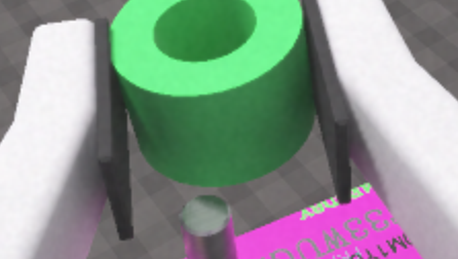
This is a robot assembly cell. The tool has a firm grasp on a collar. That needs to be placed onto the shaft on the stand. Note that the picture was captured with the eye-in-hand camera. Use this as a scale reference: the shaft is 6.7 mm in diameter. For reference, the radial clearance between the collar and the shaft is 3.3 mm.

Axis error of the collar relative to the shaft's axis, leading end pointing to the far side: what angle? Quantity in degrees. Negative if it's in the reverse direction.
-1
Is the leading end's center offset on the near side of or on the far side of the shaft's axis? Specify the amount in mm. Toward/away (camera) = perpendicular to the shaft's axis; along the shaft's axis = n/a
Far side, 13.9 mm
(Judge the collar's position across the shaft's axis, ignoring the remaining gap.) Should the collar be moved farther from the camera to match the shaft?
No
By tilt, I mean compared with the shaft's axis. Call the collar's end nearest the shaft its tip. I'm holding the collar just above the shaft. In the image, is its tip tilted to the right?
Yes
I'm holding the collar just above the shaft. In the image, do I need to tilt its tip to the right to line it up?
No
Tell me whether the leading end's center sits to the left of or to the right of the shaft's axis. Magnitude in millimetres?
Right, 4.6 mm
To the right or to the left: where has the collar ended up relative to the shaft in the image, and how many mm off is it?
To the right, 4.6 mm
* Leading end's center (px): (226, 118)
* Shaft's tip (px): (205, 213)
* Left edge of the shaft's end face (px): (182, 217)
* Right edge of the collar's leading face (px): (314, 100)
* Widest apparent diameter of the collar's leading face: 181 px
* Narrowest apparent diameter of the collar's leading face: 127 px
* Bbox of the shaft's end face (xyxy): [182, 195, 227, 231]
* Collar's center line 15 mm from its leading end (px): (207, 37)
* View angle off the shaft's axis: 39°
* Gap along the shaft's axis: 2.2 mm
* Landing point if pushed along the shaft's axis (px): (227, 129)
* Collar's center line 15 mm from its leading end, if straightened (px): (215, 37)
